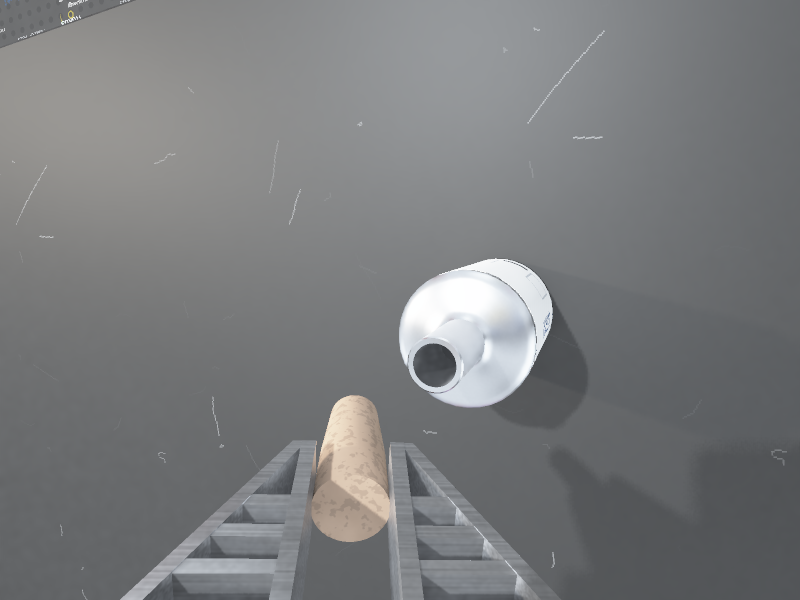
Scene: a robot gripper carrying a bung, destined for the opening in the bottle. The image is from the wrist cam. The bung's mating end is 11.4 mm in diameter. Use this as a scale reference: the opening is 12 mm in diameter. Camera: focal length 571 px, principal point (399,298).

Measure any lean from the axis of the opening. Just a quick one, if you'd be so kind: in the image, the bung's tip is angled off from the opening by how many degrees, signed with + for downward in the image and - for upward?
-10°
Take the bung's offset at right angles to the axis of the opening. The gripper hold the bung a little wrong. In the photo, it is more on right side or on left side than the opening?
Left side
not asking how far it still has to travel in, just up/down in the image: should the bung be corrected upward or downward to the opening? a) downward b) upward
b
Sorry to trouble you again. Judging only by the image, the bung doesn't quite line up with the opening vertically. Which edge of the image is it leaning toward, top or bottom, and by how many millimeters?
Bottom, 1 mm
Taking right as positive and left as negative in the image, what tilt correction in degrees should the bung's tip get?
22°
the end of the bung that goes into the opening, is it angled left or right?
left
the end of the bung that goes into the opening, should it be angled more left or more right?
right
